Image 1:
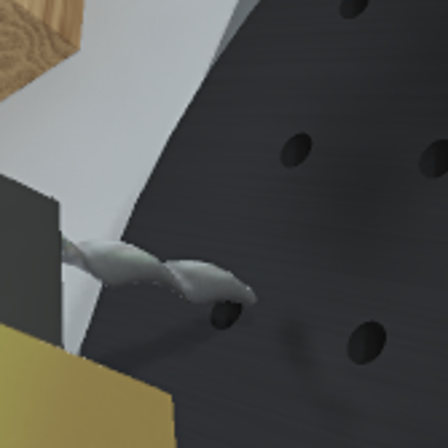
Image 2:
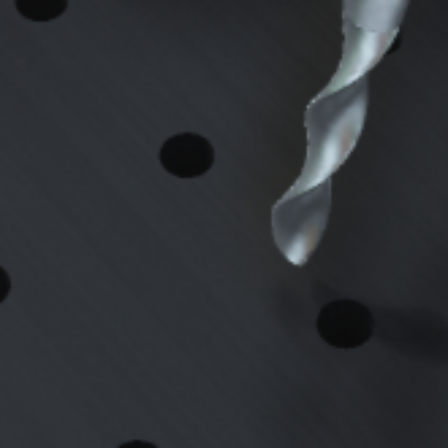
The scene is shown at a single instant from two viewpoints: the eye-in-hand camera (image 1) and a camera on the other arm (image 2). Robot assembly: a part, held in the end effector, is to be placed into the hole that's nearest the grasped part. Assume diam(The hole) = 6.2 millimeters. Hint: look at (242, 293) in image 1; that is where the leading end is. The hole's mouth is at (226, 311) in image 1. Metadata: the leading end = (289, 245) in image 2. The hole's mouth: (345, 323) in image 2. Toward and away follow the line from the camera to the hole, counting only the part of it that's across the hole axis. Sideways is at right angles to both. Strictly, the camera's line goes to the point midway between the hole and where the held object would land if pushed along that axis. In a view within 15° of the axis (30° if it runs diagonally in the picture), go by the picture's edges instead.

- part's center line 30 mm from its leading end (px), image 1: (76, 255)
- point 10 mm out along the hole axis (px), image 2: (349, 274)
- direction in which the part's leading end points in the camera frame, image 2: [-0.25, 0.71, 0.66]
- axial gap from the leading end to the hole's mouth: 6.4 mm
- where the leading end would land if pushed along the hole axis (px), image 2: (287, 276)
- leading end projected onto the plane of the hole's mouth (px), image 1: (268, 312)
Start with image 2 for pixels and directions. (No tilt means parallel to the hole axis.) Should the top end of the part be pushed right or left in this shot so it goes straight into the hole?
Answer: Left.
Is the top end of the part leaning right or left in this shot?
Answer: Right.
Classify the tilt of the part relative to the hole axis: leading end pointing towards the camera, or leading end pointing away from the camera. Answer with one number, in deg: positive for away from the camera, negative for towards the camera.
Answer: -12
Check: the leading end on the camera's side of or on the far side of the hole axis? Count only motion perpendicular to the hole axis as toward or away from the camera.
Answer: far side
